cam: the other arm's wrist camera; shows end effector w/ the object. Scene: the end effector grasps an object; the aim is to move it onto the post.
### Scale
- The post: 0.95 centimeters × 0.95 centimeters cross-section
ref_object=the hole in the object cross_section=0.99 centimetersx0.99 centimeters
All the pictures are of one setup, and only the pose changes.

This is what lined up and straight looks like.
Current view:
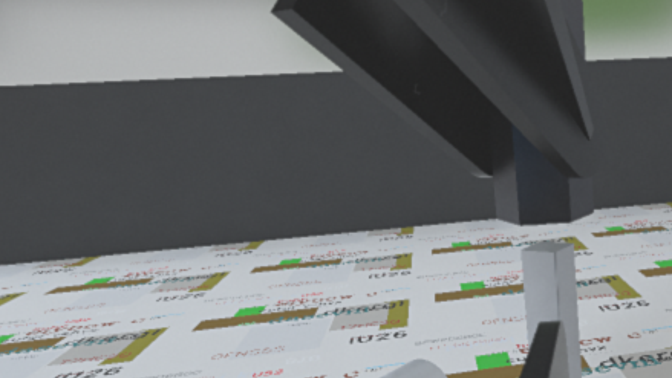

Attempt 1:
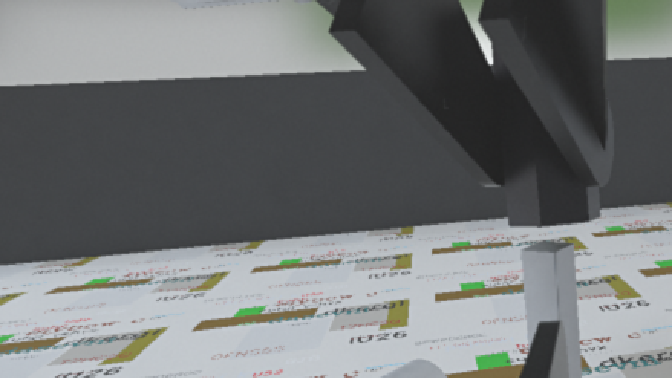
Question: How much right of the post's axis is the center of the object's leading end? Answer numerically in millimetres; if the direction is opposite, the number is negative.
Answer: 2.3
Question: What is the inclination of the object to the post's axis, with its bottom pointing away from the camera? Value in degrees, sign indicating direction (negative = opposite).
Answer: -6
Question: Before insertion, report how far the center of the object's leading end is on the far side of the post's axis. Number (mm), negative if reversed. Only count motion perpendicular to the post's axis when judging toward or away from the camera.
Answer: 3.8
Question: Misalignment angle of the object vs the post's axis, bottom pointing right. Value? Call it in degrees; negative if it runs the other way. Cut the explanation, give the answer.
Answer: 1
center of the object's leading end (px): (555, 222)

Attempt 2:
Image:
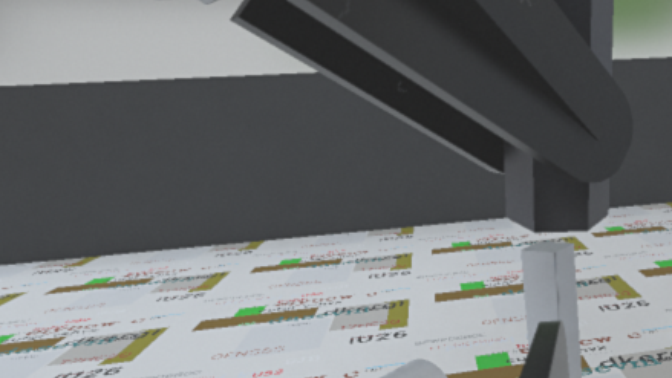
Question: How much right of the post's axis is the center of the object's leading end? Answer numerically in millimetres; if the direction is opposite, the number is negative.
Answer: 2.8
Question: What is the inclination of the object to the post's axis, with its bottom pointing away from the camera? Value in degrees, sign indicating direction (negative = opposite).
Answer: 9
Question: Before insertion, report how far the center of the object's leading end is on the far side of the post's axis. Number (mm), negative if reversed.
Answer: -8.3
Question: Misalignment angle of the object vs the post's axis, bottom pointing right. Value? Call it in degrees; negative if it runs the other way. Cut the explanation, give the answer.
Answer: -3
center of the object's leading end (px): (557, 217)

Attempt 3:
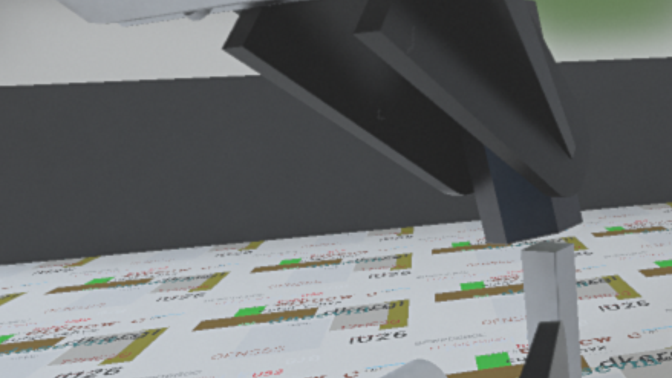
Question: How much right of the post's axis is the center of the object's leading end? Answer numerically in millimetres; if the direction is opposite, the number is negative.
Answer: -2.7
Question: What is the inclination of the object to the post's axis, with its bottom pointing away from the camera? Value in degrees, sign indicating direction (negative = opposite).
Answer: -5
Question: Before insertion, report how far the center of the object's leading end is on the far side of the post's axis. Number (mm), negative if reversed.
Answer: -3.8
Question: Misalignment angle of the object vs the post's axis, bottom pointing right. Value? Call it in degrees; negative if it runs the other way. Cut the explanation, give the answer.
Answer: 9
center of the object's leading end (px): (534, 233)

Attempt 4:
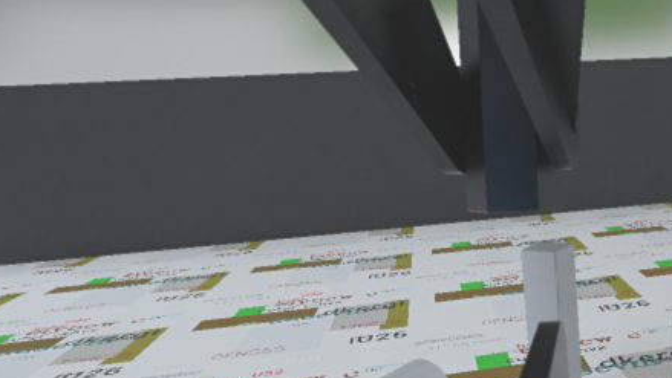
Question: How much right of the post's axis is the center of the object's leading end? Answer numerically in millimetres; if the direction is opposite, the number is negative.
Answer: -6.6
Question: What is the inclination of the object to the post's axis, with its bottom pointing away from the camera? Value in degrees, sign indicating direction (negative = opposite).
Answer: -6
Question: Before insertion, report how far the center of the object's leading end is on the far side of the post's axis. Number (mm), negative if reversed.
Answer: 1.1
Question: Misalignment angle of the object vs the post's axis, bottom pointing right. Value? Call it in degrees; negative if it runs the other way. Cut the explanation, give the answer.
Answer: -2
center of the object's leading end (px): (516, 209)
